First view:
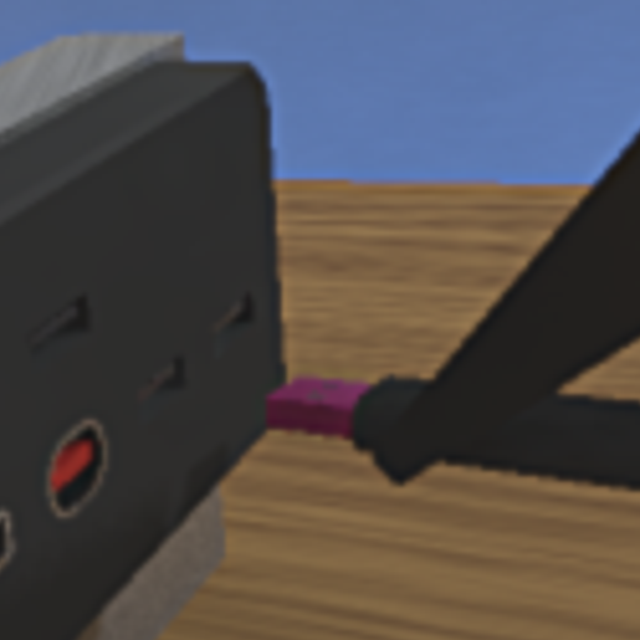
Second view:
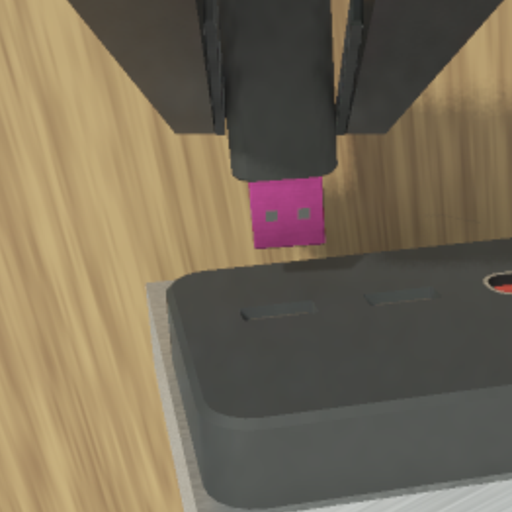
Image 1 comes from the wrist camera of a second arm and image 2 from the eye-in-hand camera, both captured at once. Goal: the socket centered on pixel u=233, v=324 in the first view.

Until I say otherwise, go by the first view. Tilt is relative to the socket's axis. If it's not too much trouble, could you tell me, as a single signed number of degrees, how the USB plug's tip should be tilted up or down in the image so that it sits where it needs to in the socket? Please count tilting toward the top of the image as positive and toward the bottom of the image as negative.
+2°
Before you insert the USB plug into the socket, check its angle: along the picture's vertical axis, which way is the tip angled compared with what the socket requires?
Down
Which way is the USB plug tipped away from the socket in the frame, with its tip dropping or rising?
dropping
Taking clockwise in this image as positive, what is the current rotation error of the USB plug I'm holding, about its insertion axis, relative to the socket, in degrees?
+11°
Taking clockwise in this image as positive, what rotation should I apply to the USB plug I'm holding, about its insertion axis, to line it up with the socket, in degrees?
-11°
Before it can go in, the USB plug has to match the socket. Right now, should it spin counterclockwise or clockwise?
counterclockwise
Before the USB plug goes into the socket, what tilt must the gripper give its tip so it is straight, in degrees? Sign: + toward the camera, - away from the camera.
-2°
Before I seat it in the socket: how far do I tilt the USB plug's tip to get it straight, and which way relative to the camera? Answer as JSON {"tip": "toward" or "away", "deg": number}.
{"tip": "away", "deg": 2}
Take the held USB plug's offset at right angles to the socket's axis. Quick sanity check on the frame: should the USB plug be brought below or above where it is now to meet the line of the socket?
Above
